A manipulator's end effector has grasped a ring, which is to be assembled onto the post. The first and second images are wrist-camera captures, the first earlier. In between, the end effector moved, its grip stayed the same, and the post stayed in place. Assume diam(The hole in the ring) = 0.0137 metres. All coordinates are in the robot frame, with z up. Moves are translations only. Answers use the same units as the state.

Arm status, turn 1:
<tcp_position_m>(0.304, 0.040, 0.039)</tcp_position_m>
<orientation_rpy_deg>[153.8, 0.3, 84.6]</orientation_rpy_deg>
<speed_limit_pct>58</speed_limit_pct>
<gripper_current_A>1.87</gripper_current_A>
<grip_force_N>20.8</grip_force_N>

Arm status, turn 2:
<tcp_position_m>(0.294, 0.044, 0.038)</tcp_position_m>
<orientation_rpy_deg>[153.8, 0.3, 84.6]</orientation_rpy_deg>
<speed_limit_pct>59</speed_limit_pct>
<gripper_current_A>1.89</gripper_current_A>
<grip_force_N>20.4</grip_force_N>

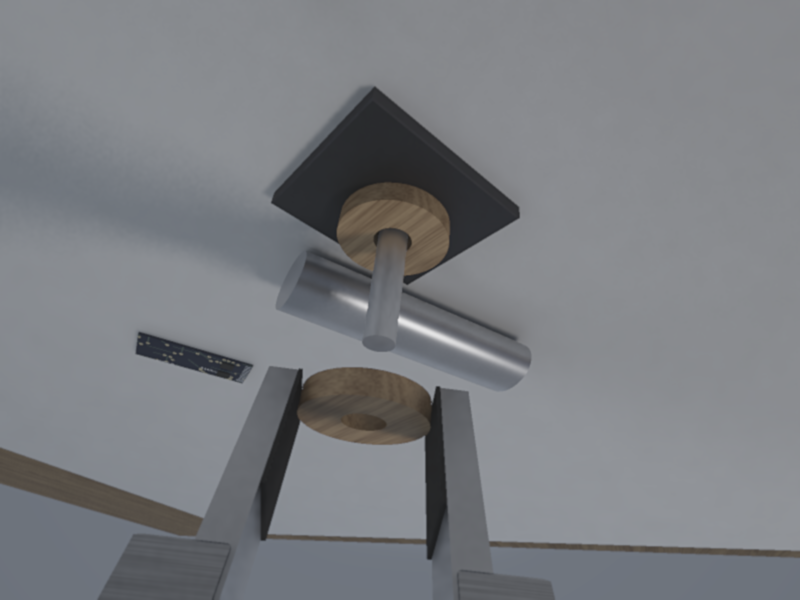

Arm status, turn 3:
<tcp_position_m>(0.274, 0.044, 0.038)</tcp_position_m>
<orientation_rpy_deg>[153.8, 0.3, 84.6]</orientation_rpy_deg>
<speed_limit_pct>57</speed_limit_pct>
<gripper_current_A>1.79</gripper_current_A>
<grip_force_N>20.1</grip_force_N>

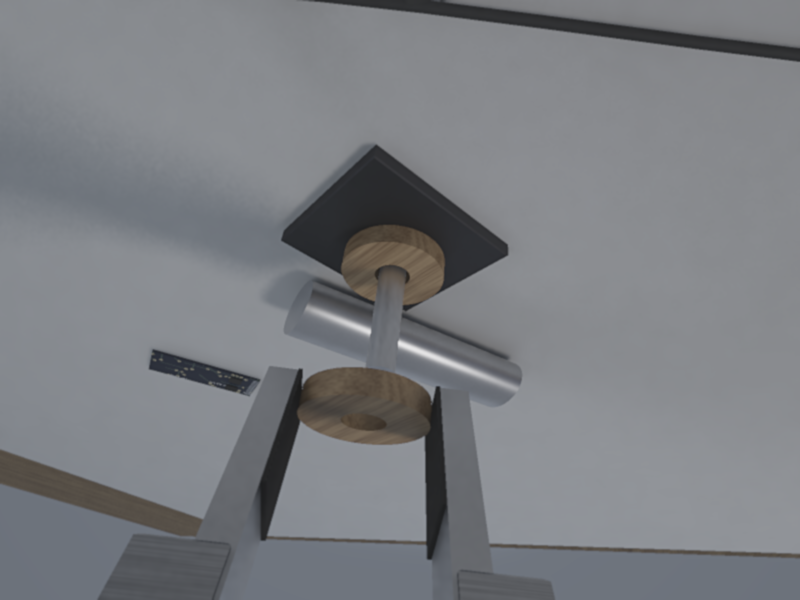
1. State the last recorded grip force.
20.1 N
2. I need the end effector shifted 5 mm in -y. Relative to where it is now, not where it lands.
(0.000, -0.005, 0.000)
